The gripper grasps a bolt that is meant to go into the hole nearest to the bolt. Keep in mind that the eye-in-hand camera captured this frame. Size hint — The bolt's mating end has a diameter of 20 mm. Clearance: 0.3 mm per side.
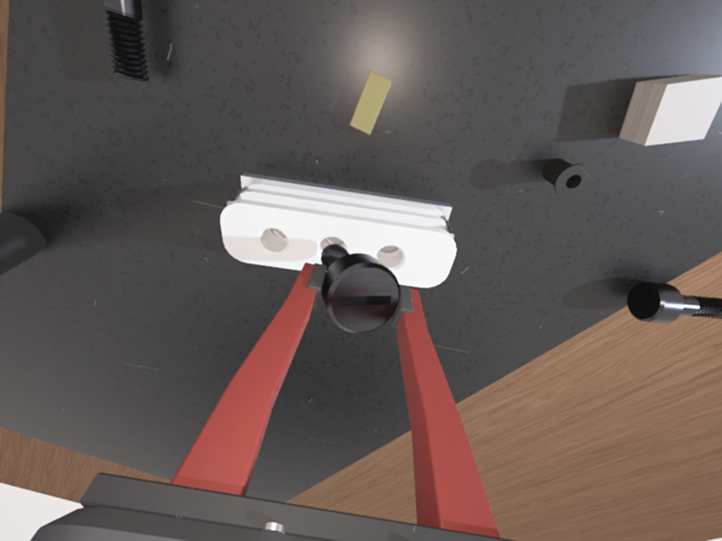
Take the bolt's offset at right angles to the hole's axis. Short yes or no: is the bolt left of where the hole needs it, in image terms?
No
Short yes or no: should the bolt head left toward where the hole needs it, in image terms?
Yes
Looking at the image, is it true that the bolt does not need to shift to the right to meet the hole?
Yes
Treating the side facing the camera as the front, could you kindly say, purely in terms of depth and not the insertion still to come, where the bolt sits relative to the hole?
In front of it
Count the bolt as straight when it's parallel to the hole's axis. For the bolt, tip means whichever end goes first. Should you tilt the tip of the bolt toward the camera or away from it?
toward
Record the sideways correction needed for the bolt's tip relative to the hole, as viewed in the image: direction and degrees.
Right, 15°
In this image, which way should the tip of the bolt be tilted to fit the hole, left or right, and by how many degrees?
Right, 15 degrees
